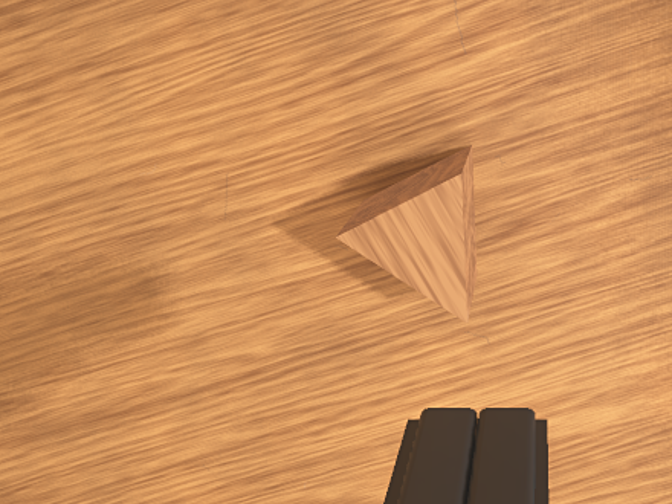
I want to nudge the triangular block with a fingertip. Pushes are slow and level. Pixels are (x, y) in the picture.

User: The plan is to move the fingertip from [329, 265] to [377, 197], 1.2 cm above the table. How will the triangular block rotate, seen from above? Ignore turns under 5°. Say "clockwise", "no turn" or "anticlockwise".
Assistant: clockwise

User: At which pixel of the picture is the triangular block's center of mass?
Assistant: [430, 225]

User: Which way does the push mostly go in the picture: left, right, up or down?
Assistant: up
